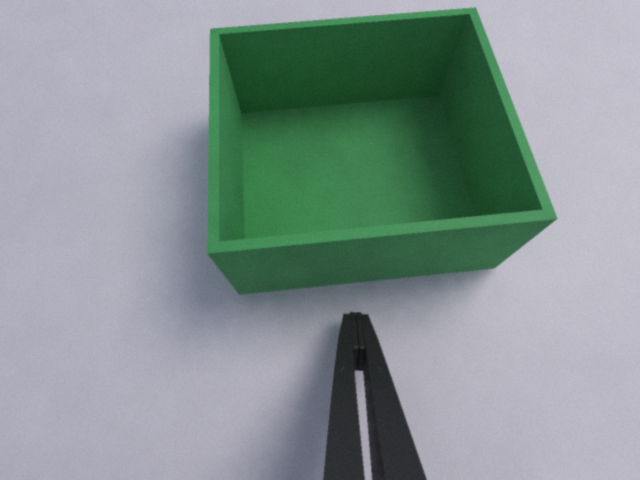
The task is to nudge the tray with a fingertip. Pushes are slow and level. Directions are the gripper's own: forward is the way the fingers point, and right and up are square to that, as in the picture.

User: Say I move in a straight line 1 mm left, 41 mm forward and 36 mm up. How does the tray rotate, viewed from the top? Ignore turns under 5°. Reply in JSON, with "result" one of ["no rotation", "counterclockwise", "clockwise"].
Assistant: {"result": "no rotation"}

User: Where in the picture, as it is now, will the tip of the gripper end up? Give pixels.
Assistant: [351, 212]

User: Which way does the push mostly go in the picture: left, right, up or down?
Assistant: up

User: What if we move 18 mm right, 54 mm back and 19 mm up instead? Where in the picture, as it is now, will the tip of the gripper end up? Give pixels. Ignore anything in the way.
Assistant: [432, 391]

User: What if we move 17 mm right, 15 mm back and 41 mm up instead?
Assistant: [411, 257]

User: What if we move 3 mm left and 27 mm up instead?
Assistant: [351, 268]
